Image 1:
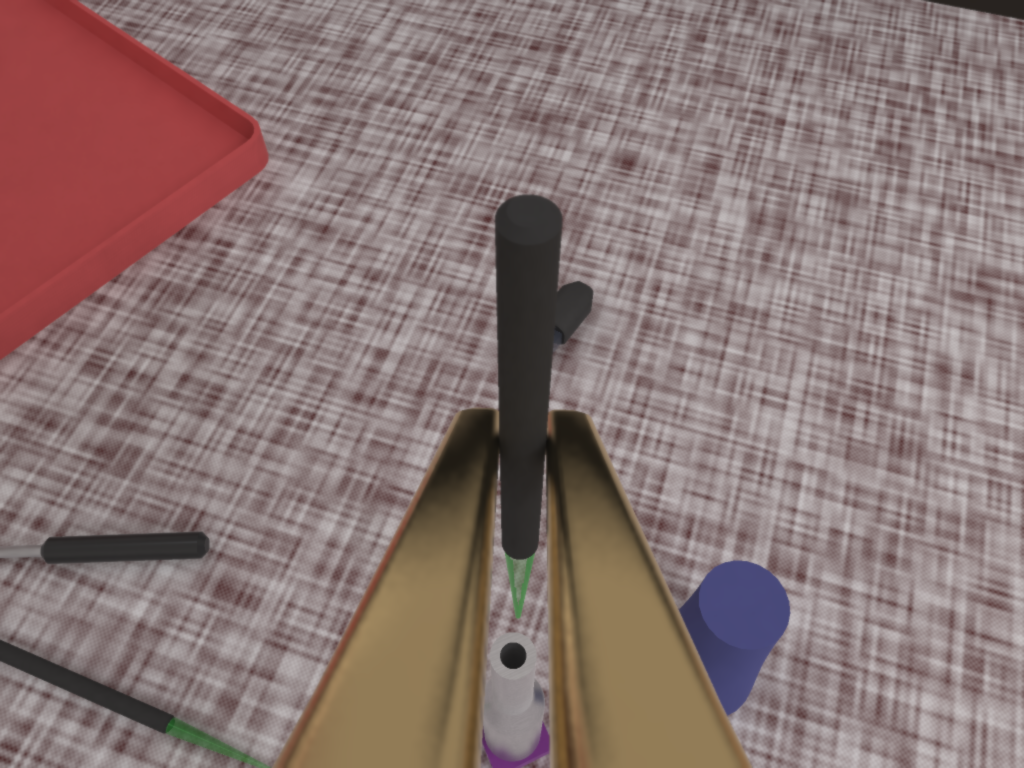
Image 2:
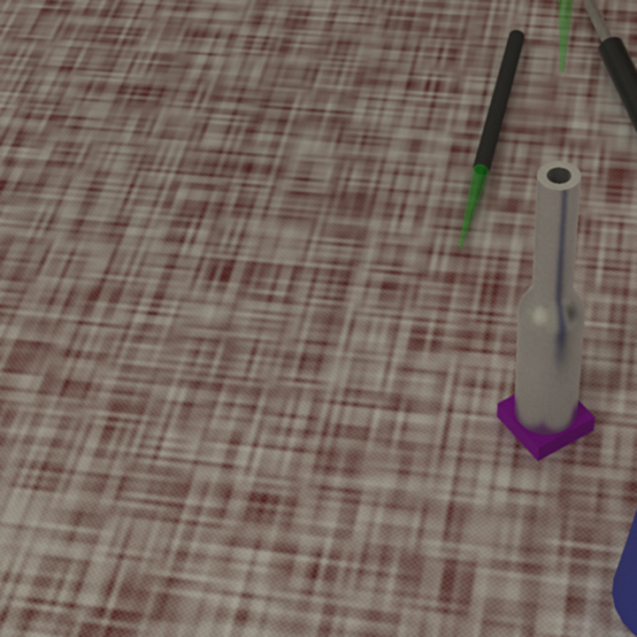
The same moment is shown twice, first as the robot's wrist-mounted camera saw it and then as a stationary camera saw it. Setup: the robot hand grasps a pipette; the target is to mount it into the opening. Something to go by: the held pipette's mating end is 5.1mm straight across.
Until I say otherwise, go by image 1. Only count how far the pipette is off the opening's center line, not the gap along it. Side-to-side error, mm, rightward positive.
0.9 mm
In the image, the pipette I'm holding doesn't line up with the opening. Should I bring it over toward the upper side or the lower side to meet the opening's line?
upper
